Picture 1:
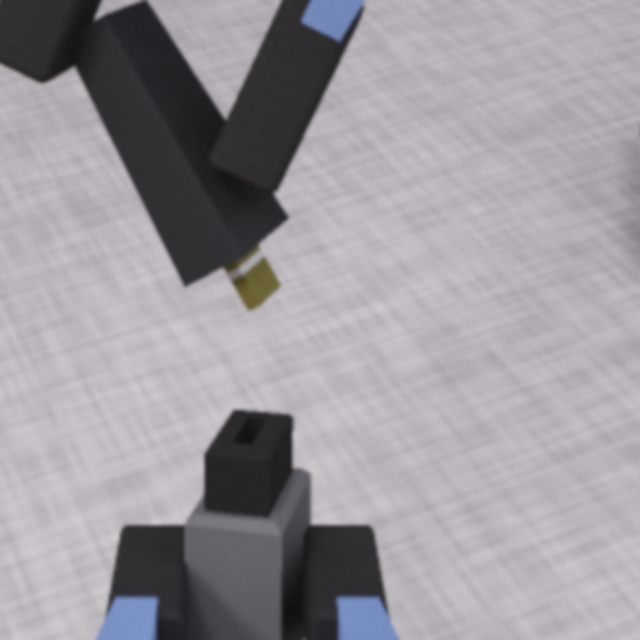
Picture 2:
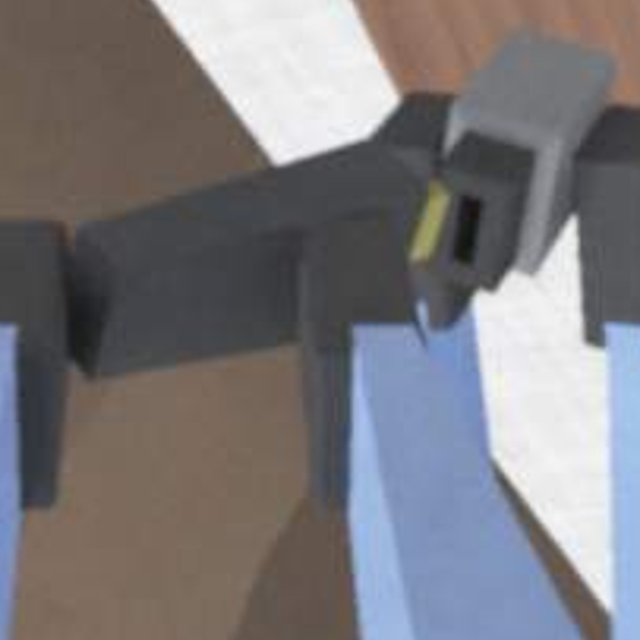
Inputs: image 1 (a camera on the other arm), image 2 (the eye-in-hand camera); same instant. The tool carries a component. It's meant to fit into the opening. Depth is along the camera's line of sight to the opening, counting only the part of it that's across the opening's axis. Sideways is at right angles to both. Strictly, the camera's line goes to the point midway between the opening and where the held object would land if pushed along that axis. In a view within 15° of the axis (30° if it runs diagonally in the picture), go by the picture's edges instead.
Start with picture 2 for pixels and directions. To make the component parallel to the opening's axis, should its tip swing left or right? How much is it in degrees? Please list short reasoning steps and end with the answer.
Tip at (433, 219)
20 mm back along its center line: (200, 276)
If it were straight, that would be at (329, 359)
The difference has a component of 156.4 px left
At about 15.79 px/mm, that's 156.4 / 15.79 = 9.9 mm
Its tail end leans asin(9.9 / 20) = 30° that way, so its tip points right
Final answer: left, 30 deg

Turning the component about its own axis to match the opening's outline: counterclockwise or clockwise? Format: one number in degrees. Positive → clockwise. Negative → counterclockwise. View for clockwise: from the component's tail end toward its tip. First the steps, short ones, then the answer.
Across its tip, its midline runs from (427, 213) to (439, 225)
Matched to the opening, that would run from (427, 214) to (440, 223)
So it's rolled about 8° clockwise
Final answer: -8

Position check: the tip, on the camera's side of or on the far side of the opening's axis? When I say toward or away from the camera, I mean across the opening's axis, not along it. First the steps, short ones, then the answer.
Picture 2: tip at (433, 219), opening at (466, 229)
Picture 1: tip at (265, 298), opening at (249, 430)
Let g be the gap along the axis, d the offset away from picture 2's camera, and s the offset to the right in picture 2
s ≈ -2.4 mm
In picture 2 it looks 0.7 mm out along the axis: 0.54 g + 0.84 d + 0.01 s = 0.7
In picture 1 it looks 12.1 mm out along the axis: 0.92 g - 0.33 d - 0.24 s = 12.1
Solving: g = 10.4 mm, d = -5.8 mm
Final answer: camera's side

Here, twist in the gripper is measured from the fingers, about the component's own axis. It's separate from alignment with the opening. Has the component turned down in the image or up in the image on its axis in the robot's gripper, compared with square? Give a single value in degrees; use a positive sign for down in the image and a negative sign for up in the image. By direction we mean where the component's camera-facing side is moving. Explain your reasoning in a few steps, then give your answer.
Across its tip, its midline runs from (427, 213) to (439, 225)
Square in the fingers, that would run from (427, 216) to (440, 221)
So it's rolled about 21° down in the image
Final answer: +21
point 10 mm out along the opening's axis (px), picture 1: (249, 326)
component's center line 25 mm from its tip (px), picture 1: (127, 58)
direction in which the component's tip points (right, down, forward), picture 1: [0.50, 0.86, 0.14]
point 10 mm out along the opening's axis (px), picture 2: (423, 291)
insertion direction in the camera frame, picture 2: [0.43, -0.34, 0.84]
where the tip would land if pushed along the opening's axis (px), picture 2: (479, 157)
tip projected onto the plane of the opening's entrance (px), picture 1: (265, 404)

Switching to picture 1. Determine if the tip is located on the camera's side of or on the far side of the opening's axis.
far side
